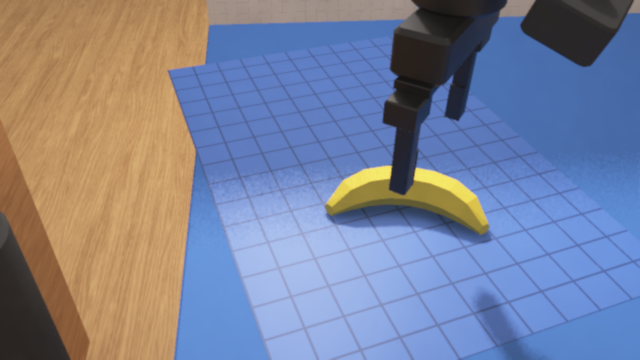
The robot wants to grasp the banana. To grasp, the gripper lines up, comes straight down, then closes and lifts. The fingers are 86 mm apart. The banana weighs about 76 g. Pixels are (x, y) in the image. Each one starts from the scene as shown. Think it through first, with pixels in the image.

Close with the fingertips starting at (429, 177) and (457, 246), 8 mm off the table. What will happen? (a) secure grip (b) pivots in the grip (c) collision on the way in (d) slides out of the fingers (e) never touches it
Way in: clear.
The fingers overlap it by 21 mm from their tips.
Width at the pads: 52 mm
Once gripped, the pads press on it about 5° from head-on.
Weight: about 76 g
Center of mass: (408, 192), 26 mm horizontally from the middle of where it's gripped
The pads can hold that.
Answer: a

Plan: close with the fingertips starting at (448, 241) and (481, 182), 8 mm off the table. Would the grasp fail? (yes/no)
Way in: clear.
The fingers overlap it by 18 mm from their tips.
Width at the pads: 29 mm
Once gripped, the pads press on it about 10° from head-on.
Weight: about 76 g
Center of mass: (408, 192), 51 mm horizontally from the middle of where it's gripped
The pads can hold that.
Answer: no

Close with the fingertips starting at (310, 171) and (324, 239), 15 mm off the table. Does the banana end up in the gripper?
Way in: clear.
Between the pads: nothing. They close 9 mm to the side of it.
Answer: No
